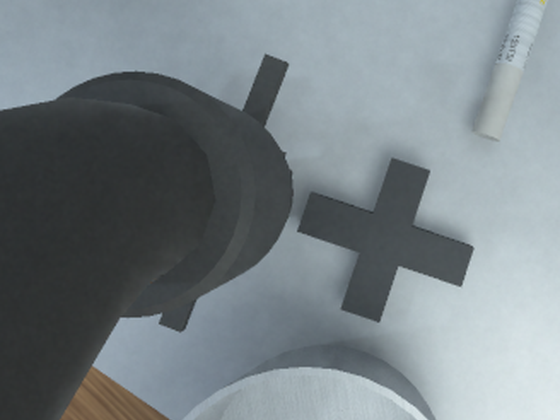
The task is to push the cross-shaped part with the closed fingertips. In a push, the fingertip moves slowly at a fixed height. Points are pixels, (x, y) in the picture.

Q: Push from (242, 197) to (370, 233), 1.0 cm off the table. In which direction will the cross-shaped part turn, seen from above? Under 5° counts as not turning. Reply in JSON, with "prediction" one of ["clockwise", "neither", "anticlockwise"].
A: {"prediction": "neither"}
